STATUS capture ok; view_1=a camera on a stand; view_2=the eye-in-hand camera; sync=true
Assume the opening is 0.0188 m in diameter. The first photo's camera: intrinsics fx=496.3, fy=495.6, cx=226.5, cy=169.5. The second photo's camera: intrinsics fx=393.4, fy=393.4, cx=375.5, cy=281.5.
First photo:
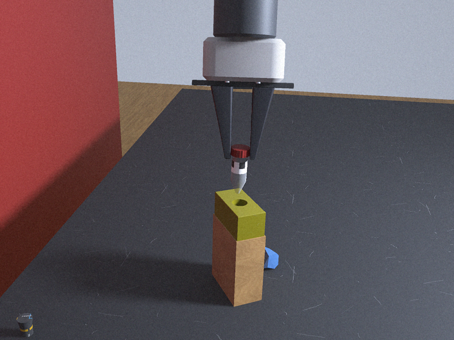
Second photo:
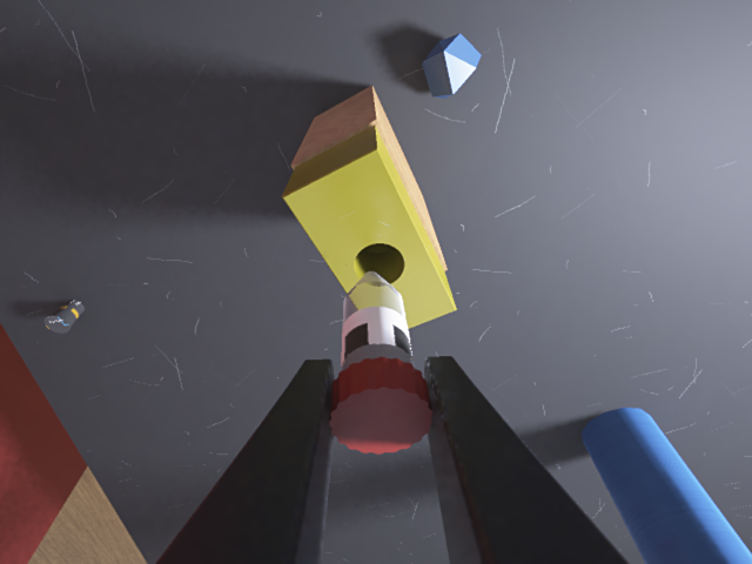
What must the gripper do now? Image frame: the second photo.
Move the grasped test tube 0.0032 m right and 0.0028 m away from the camera. Then slide it straight in.
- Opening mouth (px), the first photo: [239, 202]
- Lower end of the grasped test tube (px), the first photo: [237, 192]
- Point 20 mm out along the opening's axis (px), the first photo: [240, 187]
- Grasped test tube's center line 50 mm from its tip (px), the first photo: [240, 154]
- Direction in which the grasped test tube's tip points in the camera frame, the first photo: [-0.05, 0.92, 0.39]
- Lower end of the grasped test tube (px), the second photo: [370, 276]
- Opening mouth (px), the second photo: [379, 265]
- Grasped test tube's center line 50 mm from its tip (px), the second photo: [379, 392]
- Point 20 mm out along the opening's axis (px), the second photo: [381, 297]
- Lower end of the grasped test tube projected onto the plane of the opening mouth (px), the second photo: [370, 259]
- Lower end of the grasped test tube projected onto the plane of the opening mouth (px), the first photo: [237, 201]
